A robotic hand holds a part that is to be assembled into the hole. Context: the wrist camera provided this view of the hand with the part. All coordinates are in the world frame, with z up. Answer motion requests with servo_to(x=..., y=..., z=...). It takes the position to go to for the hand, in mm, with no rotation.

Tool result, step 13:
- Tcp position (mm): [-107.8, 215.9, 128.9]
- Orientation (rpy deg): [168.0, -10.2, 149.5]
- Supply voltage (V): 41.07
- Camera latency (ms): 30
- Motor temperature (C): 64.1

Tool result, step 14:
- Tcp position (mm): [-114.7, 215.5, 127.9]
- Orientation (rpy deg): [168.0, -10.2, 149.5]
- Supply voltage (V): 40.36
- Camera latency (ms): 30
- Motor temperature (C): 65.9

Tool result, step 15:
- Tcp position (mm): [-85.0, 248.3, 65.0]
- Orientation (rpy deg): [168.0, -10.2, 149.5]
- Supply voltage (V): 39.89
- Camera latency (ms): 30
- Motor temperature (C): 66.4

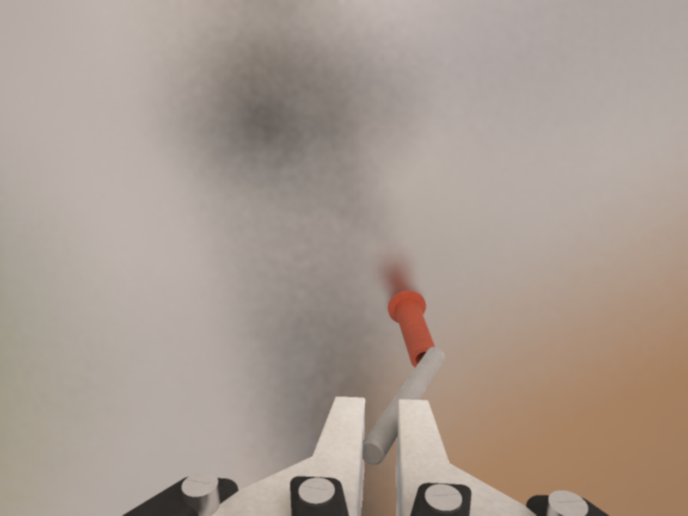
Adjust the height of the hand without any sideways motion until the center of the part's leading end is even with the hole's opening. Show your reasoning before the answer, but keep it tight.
Now at [-85.0, 248.3, 65.0]
Move by [0.0, 0.0, -10.1]
x: -85.0 + 0.0 = -85.0
y: 248.3 + 0.0 = 248.3
z: 65.0 - 10.1 = 54.9
Final answer: servo_to(x=-85.0, y=248.3, z=54.9)
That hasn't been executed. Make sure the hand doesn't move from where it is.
servo_to(x=-85.0, y=248.3, z=65.0)
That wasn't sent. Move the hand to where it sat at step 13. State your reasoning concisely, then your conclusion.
Now at [-85.0, 248.3, 65.0]
Move by [-22.8, -32.4, 63.9]
x: -85.0 - 22.8 = -107.8
y: 248.3 - 32.4 = 215.9
z: 65.0 + 63.9 = 128.9
Final answer: servo_to(x=-107.8, y=215.9, z=128.9)
